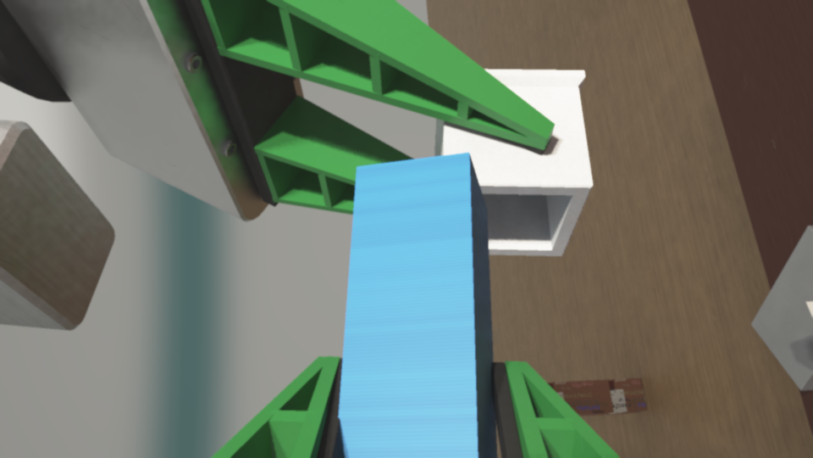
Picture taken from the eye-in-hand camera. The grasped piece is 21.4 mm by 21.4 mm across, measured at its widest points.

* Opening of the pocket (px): [508, 223]
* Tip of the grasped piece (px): [425, 188]
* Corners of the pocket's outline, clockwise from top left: [459, 193], [573, 195], [551, 250], [453, 248]
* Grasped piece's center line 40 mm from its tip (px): [423, 392]
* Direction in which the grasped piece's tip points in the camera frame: [0.02, -0.89, 0.46]
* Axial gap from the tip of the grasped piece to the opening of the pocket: 7.6 mm
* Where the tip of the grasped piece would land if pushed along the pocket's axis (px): [426, 158]
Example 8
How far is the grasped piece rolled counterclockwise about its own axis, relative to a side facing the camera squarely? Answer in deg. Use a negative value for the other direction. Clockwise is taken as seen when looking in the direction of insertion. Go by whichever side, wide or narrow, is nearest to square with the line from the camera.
13.8
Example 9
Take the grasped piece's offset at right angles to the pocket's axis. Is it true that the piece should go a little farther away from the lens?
Yes
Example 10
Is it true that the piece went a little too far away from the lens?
No
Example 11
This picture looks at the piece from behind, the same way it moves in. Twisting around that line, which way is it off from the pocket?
Counterclockwise.
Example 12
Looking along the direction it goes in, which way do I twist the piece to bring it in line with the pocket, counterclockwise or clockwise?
Twist it 14.1° clockwise.
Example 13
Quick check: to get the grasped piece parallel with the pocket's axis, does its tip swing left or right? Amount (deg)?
Right, 0.1°
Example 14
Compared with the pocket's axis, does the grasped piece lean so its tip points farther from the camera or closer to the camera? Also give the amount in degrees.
Closer, 3.1°
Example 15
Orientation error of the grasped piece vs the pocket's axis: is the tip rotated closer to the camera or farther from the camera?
Closer
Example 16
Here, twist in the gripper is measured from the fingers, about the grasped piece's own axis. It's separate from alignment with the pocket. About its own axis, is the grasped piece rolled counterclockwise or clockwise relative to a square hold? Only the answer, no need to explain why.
Counterclockwise
